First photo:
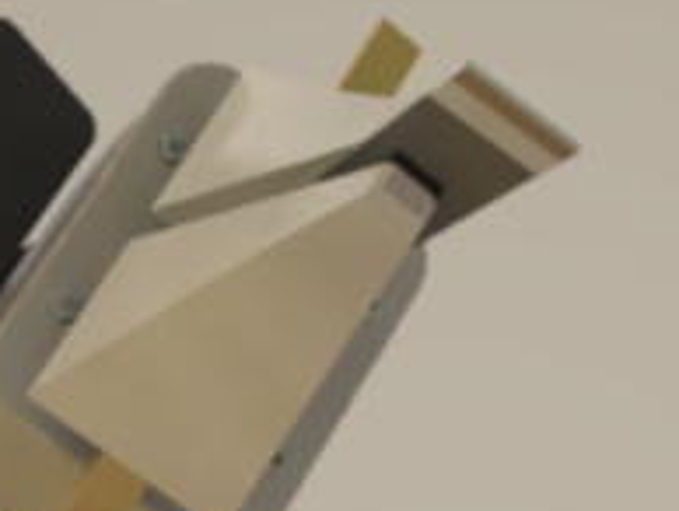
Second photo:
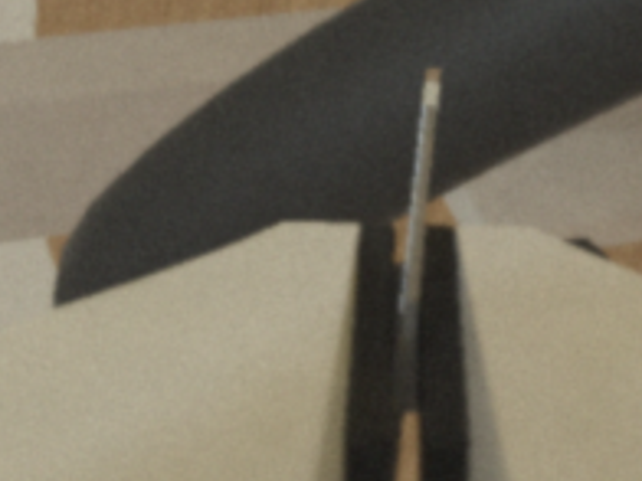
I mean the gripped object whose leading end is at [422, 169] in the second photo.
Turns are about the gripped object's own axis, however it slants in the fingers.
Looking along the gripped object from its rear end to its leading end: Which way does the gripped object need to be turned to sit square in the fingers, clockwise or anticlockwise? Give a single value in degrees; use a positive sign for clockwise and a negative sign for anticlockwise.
-5

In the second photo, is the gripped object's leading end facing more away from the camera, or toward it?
Away

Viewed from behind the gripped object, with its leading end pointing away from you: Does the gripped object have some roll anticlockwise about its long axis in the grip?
No
